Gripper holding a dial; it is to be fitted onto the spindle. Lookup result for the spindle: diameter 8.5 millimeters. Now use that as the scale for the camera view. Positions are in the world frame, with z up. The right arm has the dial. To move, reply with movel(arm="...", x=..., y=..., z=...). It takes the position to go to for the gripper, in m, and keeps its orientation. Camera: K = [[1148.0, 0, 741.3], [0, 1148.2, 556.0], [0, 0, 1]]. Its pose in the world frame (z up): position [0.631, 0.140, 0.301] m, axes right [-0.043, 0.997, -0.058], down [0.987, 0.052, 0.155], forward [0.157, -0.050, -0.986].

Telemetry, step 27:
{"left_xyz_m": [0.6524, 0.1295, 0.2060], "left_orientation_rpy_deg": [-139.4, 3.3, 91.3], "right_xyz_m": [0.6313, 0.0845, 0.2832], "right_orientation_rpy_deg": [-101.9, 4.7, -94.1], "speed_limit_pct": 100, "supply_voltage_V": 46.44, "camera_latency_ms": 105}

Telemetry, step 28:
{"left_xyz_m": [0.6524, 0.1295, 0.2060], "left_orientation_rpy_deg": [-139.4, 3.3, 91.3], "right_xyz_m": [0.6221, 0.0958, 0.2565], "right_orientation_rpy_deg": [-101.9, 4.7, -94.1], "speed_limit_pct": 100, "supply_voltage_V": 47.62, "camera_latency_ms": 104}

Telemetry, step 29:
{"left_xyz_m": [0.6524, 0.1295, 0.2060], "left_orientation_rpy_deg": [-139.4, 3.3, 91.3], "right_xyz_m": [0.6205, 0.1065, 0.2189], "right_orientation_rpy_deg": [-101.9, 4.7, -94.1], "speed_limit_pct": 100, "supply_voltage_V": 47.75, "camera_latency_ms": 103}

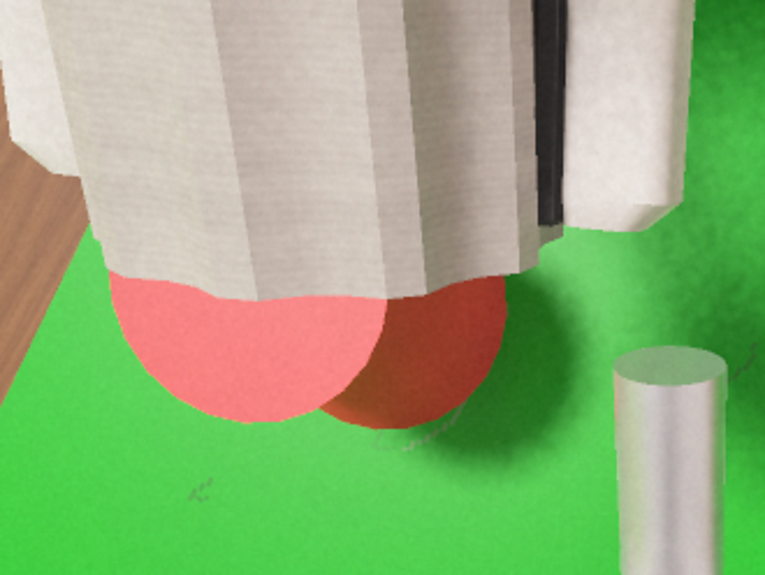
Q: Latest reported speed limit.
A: 100%

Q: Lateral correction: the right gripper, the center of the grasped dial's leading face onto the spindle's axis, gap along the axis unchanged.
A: movel(arm="right", x=0.6199, y=0.1295, z=0.2173)

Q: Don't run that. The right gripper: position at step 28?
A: [0.6221, 0.0958, 0.2565]
